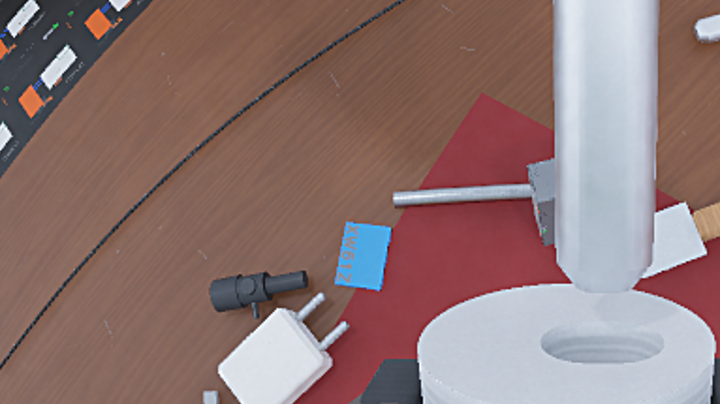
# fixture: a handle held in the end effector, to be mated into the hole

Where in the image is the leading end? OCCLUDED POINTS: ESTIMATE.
[604, 285]

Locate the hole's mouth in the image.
[602, 341]

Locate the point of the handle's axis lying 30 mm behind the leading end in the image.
[605, 80]

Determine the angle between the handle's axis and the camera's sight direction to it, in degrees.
69 deg

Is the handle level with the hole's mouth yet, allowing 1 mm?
No

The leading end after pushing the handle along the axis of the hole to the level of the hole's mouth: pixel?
[603, 347]

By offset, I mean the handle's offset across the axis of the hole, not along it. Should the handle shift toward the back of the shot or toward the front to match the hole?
Toward the back

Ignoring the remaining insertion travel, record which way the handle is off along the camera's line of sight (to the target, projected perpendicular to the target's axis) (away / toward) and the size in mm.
Toward, 2 mm

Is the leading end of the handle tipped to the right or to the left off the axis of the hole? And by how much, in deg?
0 deg
